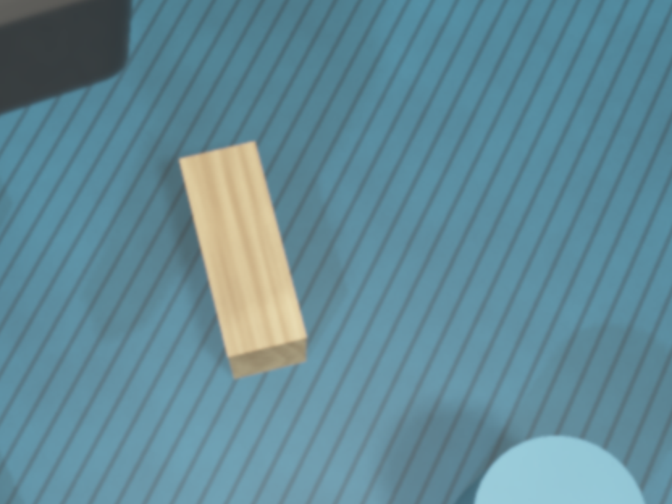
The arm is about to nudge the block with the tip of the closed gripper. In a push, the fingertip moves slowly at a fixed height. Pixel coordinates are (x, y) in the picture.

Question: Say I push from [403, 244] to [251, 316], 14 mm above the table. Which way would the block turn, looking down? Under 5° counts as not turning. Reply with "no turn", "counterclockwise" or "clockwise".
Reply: clockwise
